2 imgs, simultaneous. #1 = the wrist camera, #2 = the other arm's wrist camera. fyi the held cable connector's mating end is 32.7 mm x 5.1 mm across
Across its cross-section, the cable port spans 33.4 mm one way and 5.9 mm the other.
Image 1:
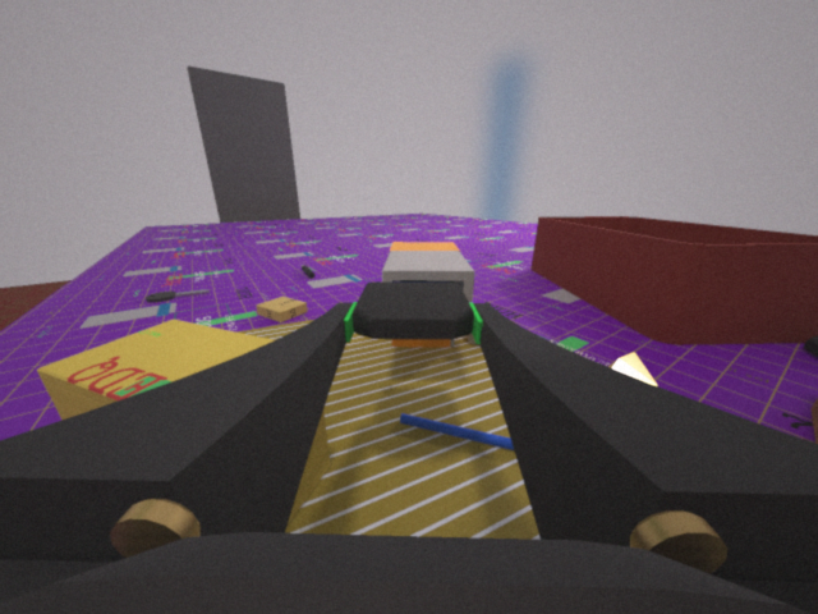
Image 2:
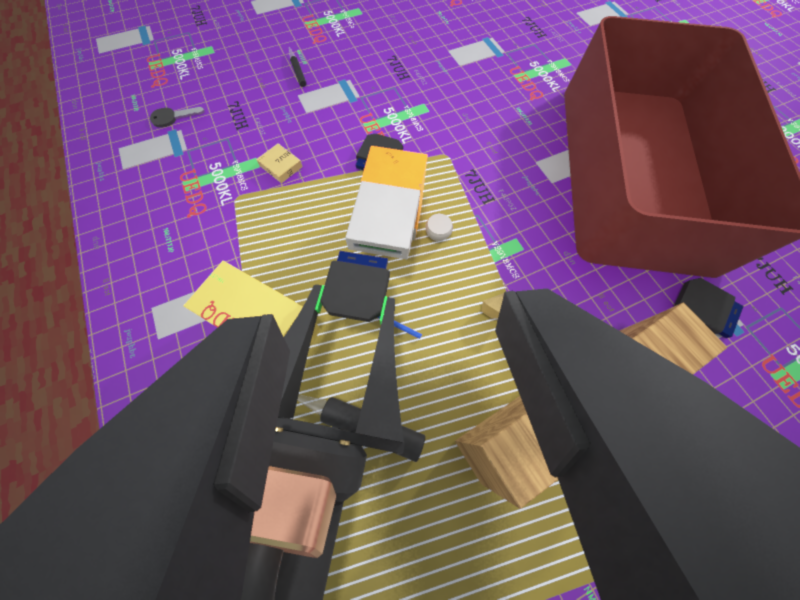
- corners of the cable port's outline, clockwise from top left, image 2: (352, 242), (401, 251), (401, 255), (353, 247)
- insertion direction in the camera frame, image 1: [0.02, -0.35, 0.94]
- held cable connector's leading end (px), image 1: (412, 287)
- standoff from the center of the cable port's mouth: 8.1 mm
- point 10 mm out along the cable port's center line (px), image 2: (374, 261)
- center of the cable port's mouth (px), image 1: (427, 286)
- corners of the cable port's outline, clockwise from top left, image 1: (392, 280), (464, 280), (463, 292), (392, 292)
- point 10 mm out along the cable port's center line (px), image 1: (428, 293)
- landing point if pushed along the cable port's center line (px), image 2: (366, 245)
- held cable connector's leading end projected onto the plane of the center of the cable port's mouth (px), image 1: (412, 282)
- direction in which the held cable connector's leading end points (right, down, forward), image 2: [0.17, -0.91, 0.37]
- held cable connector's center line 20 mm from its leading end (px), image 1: (412, 302)
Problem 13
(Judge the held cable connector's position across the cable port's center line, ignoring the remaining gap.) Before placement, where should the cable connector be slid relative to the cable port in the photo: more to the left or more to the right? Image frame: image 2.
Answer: It should be slid more to the right.
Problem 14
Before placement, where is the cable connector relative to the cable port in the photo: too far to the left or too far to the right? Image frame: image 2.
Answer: It's too far to the left.
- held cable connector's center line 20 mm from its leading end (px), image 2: (357, 282)
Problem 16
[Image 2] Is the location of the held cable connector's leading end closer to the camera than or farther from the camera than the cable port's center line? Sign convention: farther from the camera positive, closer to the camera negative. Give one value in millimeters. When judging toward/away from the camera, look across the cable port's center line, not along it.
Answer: -0.7
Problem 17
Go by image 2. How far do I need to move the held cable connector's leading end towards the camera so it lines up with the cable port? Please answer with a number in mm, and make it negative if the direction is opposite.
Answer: -0.7
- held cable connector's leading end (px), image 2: (364, 256)
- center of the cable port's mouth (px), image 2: (377, 249)
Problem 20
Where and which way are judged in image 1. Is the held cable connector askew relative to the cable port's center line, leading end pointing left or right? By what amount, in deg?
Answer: 0.4° left
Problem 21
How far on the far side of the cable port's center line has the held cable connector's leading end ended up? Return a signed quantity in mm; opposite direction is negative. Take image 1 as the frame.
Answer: -2.7
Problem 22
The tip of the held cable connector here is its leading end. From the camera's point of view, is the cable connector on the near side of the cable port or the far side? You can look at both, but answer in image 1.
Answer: The near side.
